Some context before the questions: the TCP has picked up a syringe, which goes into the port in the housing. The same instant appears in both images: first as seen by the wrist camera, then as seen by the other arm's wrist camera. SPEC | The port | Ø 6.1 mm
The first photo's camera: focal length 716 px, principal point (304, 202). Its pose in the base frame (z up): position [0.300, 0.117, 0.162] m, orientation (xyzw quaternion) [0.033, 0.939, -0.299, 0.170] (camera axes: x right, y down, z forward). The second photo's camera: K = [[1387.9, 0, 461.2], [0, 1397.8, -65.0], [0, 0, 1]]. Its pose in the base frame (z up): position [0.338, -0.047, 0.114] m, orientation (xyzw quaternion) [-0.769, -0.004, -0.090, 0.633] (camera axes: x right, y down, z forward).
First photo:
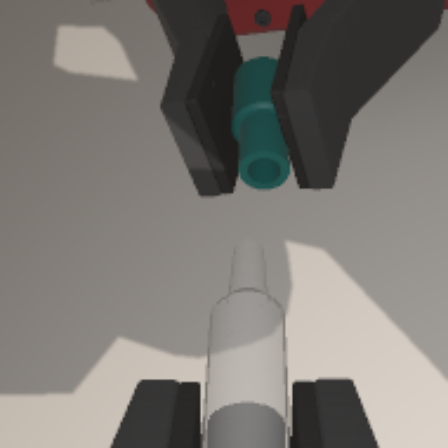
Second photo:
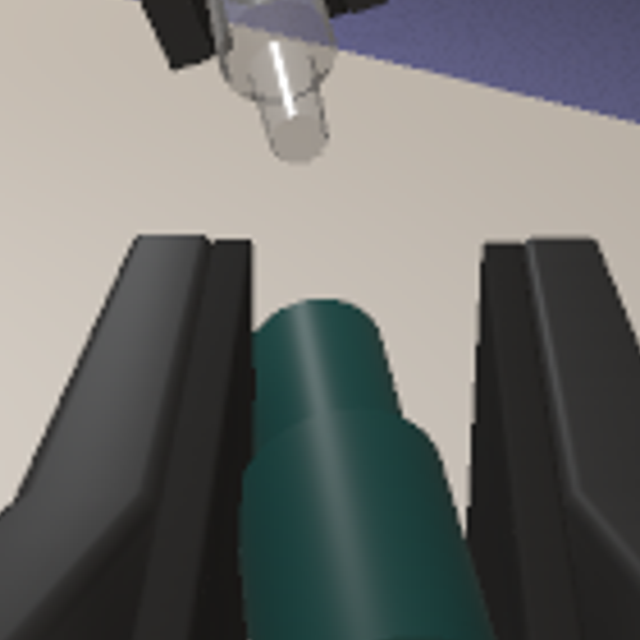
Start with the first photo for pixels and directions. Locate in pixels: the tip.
(248, 250)

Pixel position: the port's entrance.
(264, 170)

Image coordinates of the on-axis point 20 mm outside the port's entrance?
(264, 252)

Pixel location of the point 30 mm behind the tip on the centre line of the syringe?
(246, 417)

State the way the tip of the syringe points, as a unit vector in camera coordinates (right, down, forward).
[-0.05, -0.63, 0.77]

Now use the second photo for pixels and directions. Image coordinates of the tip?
(299, 139)

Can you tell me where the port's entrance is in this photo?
(314, 357)

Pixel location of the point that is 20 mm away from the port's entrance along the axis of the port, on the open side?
(281, 196)

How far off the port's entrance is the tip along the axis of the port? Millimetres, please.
22.3 mm

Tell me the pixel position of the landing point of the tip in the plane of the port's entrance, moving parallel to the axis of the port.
(339, 309)

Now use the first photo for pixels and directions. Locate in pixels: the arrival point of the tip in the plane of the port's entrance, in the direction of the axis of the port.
(250, 158)

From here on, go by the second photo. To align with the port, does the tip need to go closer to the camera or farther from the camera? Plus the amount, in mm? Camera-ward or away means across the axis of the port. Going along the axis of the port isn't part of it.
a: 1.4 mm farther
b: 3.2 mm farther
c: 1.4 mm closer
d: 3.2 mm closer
b

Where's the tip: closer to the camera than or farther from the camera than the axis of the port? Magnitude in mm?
Closer, 3.2 mm

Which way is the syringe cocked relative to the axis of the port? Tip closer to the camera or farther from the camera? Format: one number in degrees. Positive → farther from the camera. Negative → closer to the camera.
5

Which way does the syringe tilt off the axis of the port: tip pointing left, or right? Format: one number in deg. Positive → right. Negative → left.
0

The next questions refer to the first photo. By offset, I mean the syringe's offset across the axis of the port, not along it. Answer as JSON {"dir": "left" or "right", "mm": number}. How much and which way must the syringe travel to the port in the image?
{"dir": "right", "mm": 2.5}

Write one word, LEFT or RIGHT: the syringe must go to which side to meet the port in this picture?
RIGHT

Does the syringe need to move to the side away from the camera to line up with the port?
Yes
